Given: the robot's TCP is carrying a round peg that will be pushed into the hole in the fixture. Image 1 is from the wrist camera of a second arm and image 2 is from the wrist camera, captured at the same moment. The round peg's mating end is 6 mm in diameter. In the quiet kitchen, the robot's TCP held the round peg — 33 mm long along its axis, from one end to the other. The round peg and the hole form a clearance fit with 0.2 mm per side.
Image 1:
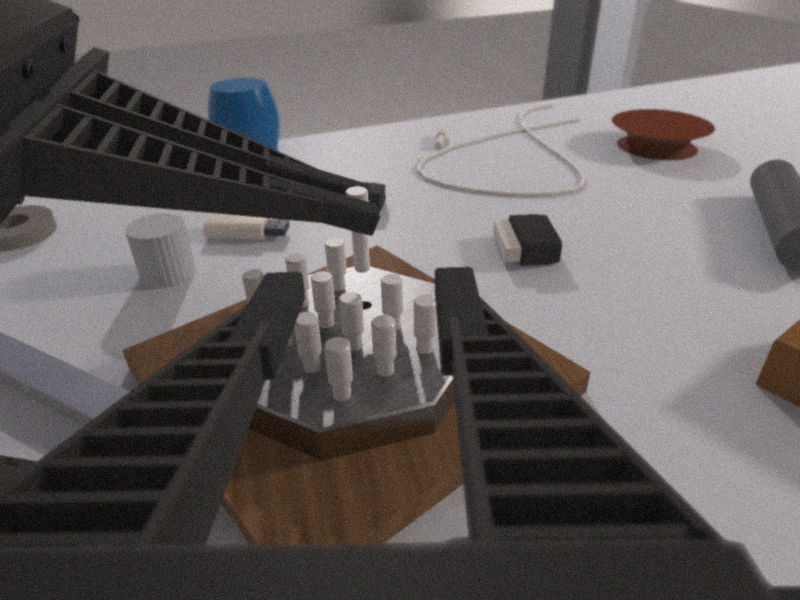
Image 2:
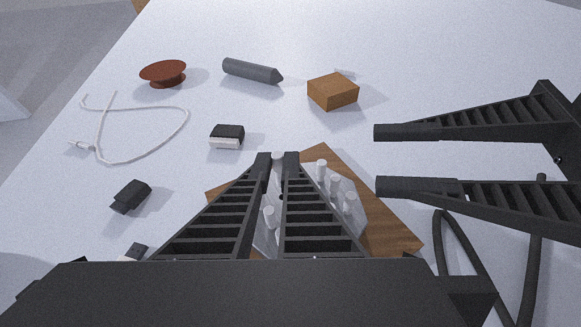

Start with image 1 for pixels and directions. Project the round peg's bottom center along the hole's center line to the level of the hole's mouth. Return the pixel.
x=364, y=304
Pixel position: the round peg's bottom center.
x=362, y=269
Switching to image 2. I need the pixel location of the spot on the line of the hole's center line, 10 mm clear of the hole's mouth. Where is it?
x=281, y=189
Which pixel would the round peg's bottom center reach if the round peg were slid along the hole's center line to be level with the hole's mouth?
x=281, y=196
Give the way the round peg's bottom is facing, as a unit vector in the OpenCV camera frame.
[0.03, 0.66, 0.75]
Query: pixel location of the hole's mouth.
x=282, y=197
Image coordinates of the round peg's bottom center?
x=280, y=184
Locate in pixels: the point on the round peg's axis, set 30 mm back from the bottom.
x=277, y=157
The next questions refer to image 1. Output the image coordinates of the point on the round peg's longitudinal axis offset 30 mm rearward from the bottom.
x=356, y=198
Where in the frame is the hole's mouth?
x=364, y=305
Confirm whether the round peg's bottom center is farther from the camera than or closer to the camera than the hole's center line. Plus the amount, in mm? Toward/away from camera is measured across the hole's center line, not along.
Farther, 0.6 mm
